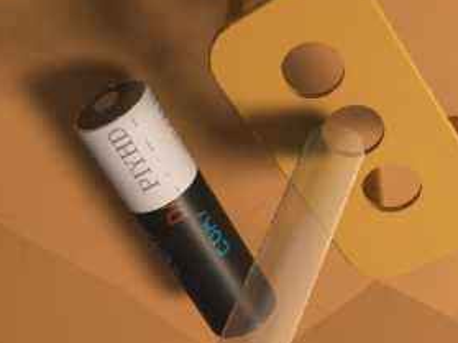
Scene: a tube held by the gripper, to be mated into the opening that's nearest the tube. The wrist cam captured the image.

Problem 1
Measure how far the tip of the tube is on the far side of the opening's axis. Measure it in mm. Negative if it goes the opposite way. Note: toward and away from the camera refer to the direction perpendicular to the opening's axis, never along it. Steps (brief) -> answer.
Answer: Tip at [337, 142], opening at [353, 131]
Gap along the axis ≈ 2.9 mm
Pushed straight in, it lands at [337, 133]
Its miss has a component of 1.1 px further from the camera
Scale that way ≈ 4.68 px/mm
Offset = 1.1 / 4.68 = 0.2 mm
So: 0.2

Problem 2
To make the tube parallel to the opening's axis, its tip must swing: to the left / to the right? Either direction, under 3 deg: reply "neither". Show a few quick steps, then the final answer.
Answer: Tip at [337, 142]
30 mm back along its center line: [286, 266]
If it were straight, that would be at [341, 242]
The difference has a component of 57.2 px to the left
At about 6.22 px/mm, that's 57.2 / 6.22 = 9.2 mm
Its rear end leans asin(9.2 / 30) = 18° that way, so its tip points to the right
So: Left

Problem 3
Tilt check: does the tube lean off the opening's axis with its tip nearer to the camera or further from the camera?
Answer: Nearer

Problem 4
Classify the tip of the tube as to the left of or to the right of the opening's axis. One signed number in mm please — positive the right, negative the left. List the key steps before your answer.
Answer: Tip at [337, 142], opening at [353, 131]
Gap along the axis ≈ 2.9 mm
Pushed straight in, it lands at [337, 133]
Its miss has a component of 16.0 px to the left
Scale that way ≈ 5.55 px/mm
Offset = 16.0 / 5.55 = 2.9 mm
So: -2.9
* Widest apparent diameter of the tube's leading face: 52 px
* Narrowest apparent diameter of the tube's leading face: 35 px
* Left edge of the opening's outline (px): [322, 133]
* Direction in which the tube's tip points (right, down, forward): [0.39, -0.76, 0.52]
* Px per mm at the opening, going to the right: 5.6
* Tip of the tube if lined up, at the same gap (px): [353, 140]
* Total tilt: 22 deg
